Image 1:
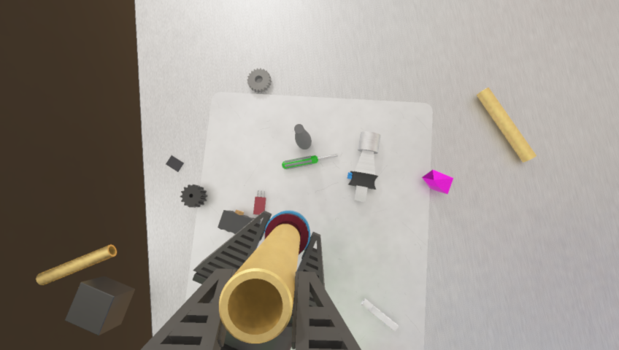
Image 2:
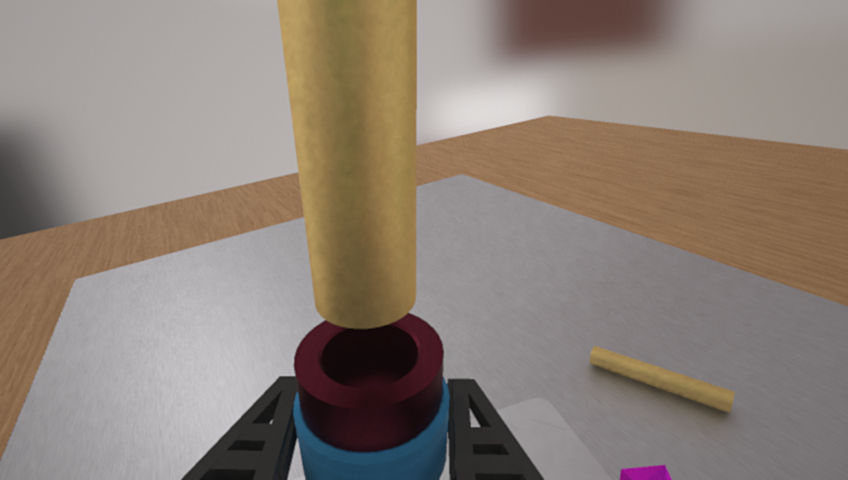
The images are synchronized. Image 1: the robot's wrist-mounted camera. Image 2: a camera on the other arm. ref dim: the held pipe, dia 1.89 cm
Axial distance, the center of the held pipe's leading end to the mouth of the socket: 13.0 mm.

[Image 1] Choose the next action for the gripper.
It's lined up and straight, so slide it straight in.
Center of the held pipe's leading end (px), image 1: (285, 238)
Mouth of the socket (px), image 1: (286, 236)
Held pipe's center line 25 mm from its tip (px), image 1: (282, 245)
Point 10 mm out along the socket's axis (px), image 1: (285, 238)
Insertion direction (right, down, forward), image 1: [-0.02, 0.07, 1.00]
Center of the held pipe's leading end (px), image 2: (366, 296)
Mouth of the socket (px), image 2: (370, 350)
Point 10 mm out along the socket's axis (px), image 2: (367, 309)
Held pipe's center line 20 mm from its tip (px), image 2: (360, 197)
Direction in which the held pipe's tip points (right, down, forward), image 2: [-0.01, 0.89, 0.45]
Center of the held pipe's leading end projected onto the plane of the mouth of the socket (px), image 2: (369, 350)
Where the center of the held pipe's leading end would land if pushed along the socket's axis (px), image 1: (286, 236)
